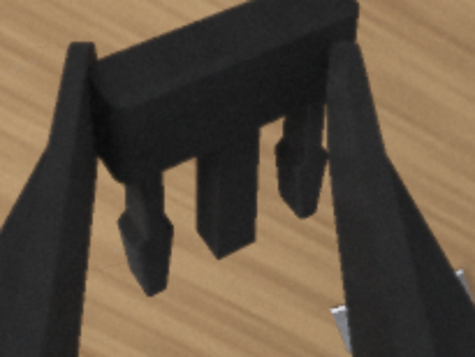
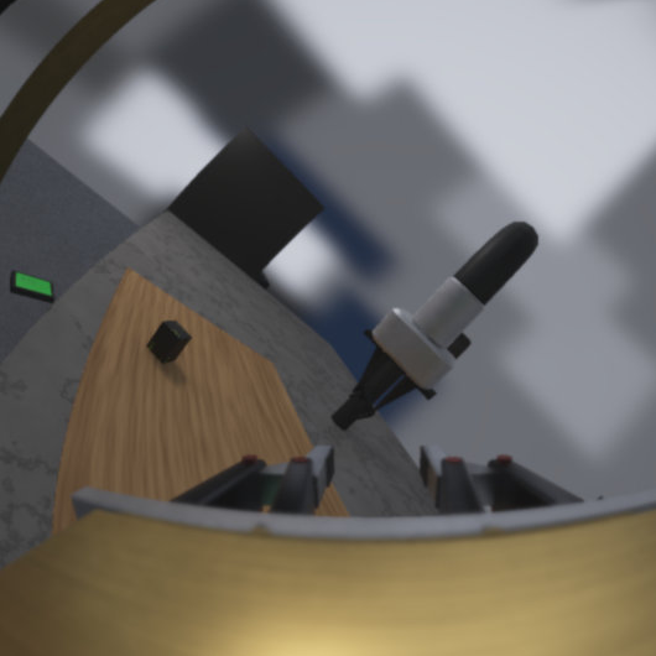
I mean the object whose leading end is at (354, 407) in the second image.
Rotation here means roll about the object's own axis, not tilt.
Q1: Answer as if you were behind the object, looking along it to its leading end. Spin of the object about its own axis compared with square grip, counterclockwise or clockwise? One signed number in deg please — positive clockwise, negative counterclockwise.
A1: -31
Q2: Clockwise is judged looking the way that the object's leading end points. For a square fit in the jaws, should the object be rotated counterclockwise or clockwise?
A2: clockwise
